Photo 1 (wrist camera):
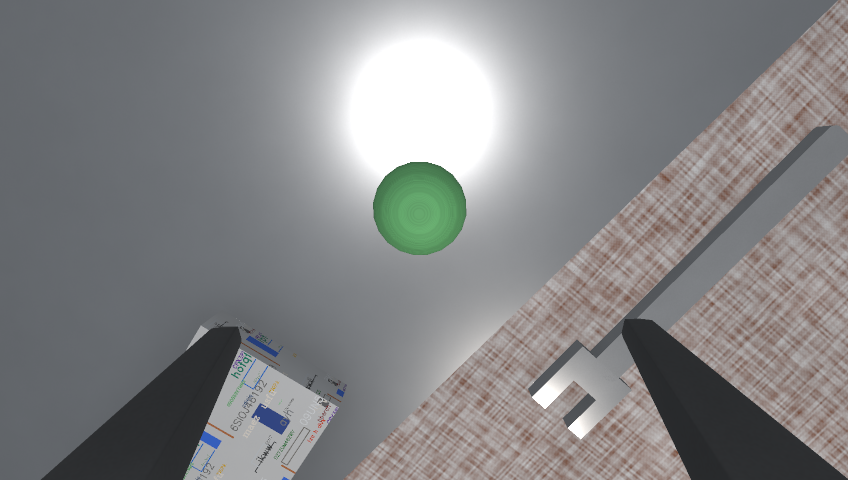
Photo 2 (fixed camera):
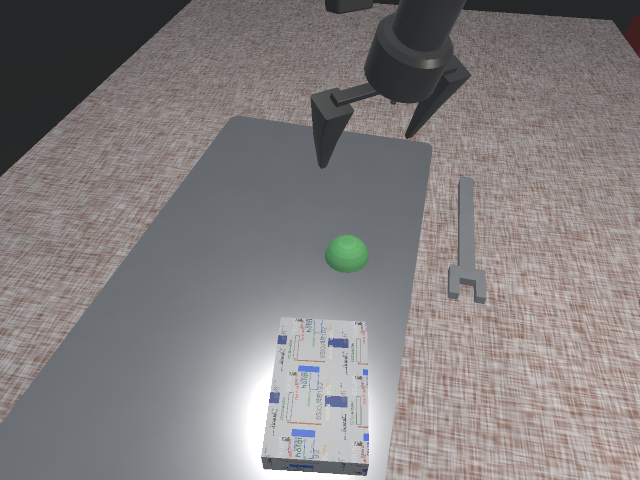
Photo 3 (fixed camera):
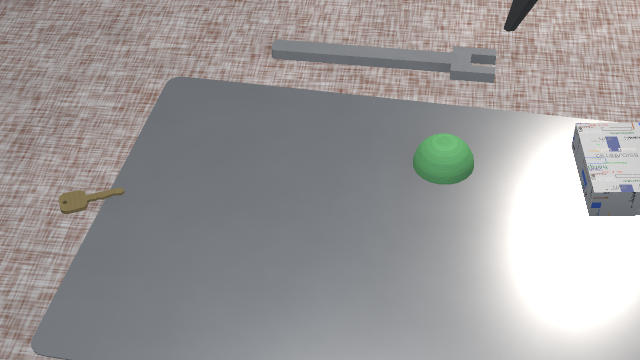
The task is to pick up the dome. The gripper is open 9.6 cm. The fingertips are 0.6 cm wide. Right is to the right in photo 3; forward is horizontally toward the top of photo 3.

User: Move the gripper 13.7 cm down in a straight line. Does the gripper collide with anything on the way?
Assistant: No.
